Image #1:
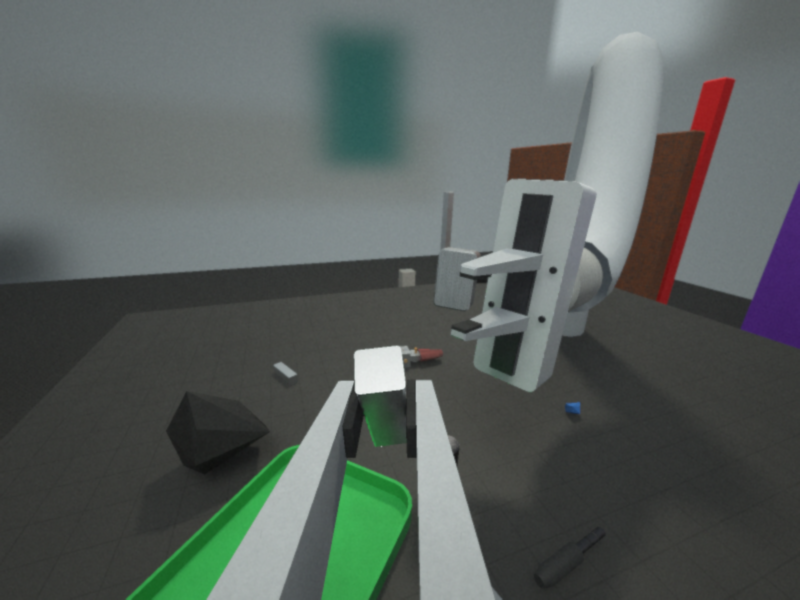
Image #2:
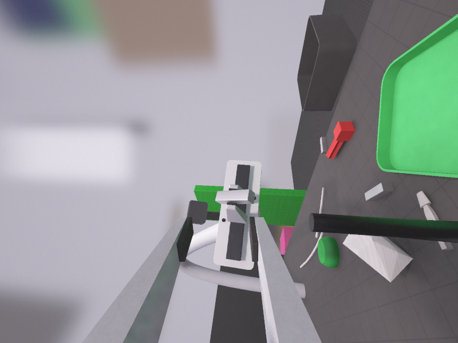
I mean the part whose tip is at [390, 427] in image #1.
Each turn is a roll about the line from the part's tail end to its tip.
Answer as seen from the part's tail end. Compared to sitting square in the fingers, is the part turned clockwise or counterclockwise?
Counterclockwise
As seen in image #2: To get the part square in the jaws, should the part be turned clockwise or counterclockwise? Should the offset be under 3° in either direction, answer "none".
Counterclockwise
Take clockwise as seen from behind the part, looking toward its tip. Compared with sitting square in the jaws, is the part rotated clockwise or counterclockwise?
Counterclockwise
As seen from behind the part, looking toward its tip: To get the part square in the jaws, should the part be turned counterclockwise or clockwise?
Clockwise
